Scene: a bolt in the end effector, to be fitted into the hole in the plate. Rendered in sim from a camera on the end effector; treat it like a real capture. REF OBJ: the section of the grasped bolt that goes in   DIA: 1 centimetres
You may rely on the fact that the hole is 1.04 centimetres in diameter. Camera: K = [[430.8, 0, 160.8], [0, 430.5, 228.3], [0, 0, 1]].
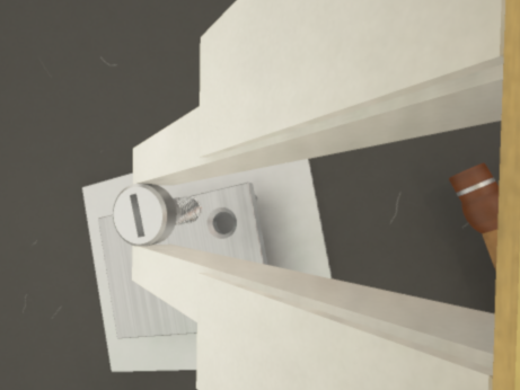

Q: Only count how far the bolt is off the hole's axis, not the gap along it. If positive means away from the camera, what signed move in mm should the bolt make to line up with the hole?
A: +2 mm
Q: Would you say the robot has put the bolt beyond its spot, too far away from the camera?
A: No
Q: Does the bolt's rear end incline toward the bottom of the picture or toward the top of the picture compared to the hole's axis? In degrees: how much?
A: 3° down
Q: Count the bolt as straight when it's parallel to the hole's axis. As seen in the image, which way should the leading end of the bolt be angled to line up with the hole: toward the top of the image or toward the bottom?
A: bottom
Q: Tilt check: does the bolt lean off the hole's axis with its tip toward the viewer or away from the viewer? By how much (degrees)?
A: 0°
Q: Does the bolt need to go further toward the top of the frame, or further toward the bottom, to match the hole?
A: Further toward the bottom
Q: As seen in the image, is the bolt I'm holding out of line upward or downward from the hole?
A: upward
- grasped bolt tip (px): (189, 209)
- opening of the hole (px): (221, 223)
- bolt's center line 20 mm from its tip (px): (164, 212)
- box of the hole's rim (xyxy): [211, 211, 232, 234]
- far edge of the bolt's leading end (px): (178, 209)
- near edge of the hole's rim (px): (232, 223)
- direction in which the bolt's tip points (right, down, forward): [0.48, -0.08, 0.88]
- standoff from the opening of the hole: 38 mm
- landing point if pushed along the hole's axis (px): (225, 211)
